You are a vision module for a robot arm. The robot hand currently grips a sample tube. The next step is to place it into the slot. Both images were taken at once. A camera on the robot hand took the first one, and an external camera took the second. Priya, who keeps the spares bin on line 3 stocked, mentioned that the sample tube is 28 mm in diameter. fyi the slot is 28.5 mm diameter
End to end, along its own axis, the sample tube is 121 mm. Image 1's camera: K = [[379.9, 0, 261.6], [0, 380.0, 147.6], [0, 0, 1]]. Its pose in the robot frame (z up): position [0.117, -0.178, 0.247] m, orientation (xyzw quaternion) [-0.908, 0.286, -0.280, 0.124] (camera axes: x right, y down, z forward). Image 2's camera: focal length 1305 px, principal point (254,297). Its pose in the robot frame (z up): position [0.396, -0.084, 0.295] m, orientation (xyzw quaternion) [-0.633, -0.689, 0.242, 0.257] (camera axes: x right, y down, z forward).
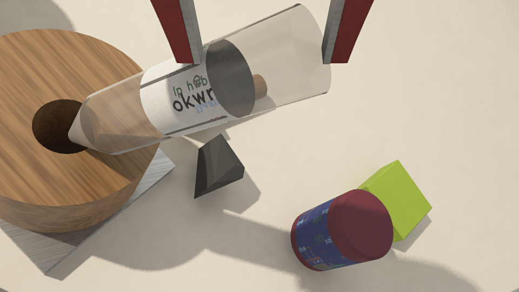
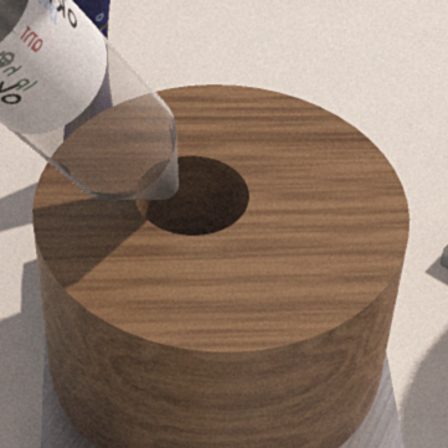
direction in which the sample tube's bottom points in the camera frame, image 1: [-0.84, 0.20, 0.50]
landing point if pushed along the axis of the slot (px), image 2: (165,192)
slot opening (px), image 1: (67,125)
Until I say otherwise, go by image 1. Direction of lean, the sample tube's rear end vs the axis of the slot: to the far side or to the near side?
near side
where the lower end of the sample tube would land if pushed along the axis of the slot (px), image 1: (75,137)
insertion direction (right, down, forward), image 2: [-0.05, 0.66, 0.75]
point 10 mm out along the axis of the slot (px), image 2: (192,165)
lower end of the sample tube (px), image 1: (75,135)
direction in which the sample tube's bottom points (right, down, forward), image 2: [0.35, 0.32, 0.88]
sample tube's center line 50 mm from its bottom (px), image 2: (70,95)
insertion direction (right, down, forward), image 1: [-0.44, 0.39, 0.81]
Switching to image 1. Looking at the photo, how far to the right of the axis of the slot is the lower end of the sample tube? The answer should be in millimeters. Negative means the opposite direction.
+3.6
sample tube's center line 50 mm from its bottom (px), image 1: (150,108)
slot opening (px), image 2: (192,194)
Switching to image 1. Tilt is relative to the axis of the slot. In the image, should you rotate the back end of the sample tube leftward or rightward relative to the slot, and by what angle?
Leftward, 31°
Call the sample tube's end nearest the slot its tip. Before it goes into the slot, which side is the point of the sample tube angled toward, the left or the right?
It's angled toward the left.
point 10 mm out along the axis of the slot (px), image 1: (67,116)
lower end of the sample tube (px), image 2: (165,186)
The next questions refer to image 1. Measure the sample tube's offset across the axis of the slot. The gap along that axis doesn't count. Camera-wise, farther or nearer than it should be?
Nearer
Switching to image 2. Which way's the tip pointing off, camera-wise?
Away from the camera.
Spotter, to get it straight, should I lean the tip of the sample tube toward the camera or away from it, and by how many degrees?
Toward the camera, 21°
